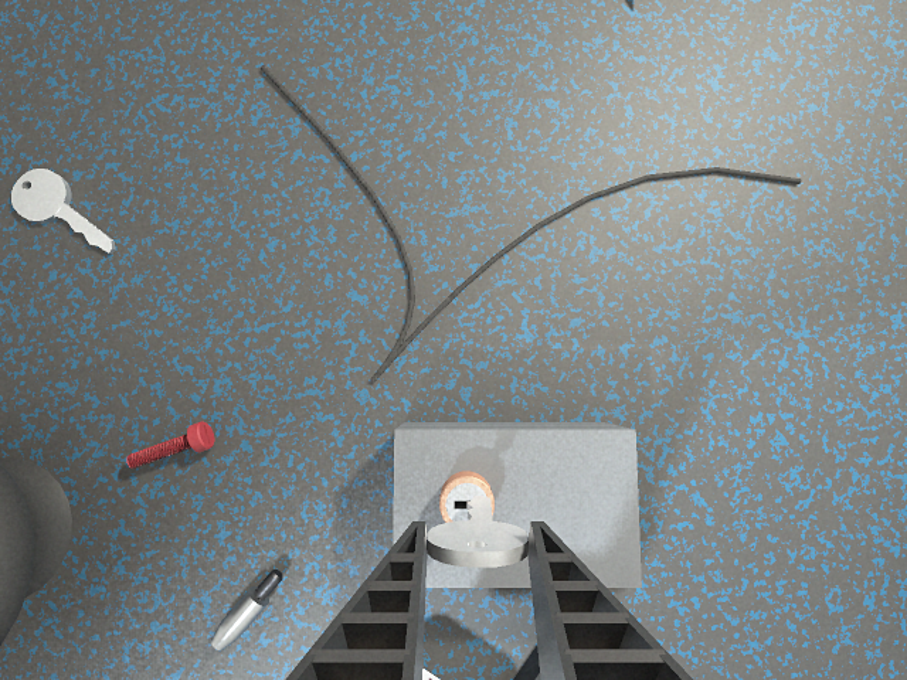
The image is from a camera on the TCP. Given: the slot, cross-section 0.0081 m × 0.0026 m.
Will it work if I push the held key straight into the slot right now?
Not yet. Swing the held key's rear end 3 degrees right, pivoting on its tip. Move the held key 3.3 mm left and 2.8 mm toward the bottom of the picture. Then guide it straight in.
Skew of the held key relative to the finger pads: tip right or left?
Right
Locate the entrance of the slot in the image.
(467, 504)
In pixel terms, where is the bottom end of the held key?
(478, 499)
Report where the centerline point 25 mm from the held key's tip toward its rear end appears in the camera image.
(477, 522)
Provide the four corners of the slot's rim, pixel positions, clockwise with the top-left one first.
(454, 500), (479, 500), (480, 509), (454, 509)
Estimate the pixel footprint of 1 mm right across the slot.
3.2
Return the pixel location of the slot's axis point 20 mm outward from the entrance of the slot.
(469, 523)
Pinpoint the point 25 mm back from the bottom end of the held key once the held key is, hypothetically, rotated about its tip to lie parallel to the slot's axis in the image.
(483, 522)
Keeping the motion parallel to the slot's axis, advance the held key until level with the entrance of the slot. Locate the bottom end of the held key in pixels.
(477, 495)
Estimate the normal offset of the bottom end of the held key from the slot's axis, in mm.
4.3
